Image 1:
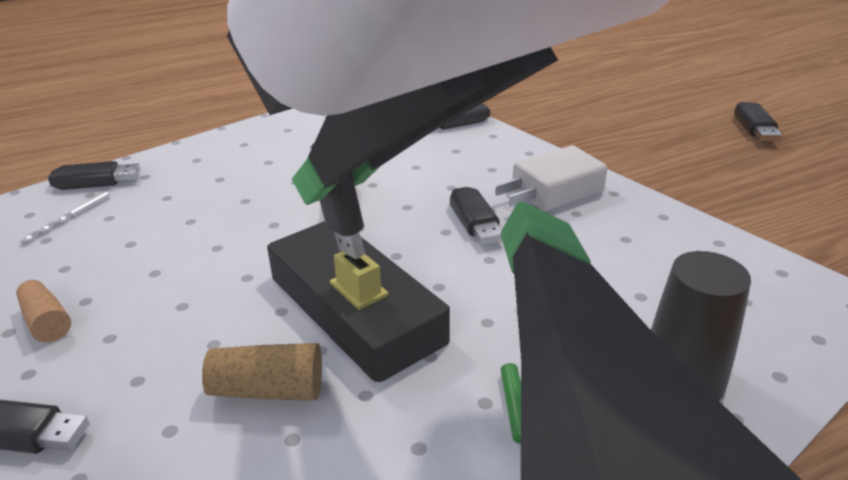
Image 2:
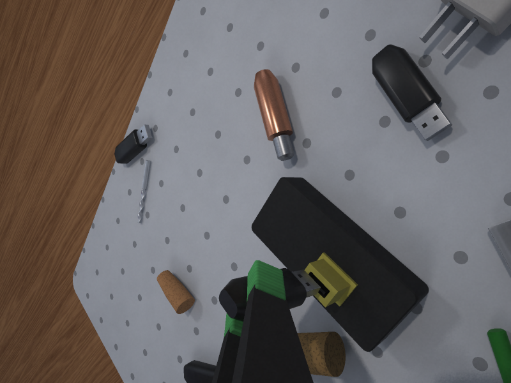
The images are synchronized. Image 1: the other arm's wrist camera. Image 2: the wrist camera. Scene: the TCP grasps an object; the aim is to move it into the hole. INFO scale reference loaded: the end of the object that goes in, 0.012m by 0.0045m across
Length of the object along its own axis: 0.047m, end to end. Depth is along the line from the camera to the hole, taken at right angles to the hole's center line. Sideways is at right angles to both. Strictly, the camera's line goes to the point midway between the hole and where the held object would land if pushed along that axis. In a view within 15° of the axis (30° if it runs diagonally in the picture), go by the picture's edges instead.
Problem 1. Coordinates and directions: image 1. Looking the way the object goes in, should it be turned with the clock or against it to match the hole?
With it

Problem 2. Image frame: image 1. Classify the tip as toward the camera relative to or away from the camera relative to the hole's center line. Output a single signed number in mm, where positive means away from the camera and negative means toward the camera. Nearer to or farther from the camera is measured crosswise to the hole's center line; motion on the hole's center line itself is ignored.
2.4

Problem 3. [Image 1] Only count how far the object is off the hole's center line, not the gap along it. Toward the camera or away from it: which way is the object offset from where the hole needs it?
Away

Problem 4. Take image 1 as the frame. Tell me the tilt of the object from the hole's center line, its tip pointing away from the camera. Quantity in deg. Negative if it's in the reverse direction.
-3.4

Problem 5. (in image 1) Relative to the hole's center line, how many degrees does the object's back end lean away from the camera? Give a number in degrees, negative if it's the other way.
3.4
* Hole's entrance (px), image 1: (356, 260)
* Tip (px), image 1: (351, 252)
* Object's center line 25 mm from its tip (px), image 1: (338, 197)
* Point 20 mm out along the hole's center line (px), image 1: (352, 218)
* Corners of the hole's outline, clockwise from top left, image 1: (342, 255), (353, 251), (370, 265), (359, 270)
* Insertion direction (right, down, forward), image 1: [0.02, 0.83, 0.56]
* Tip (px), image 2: (309, 281)
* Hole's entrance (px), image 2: (317, 284)
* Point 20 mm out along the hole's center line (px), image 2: (293, 294)
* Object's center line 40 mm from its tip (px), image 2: (242, 299)
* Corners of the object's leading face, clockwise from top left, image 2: (303, 268), (321, 287), (316, 294), (299, 276)
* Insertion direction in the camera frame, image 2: [0.63, 0.00, 0.78]
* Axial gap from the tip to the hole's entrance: 2.6 mm
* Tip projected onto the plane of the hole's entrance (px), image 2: (312, 280)
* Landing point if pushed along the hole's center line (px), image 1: (352, 257)
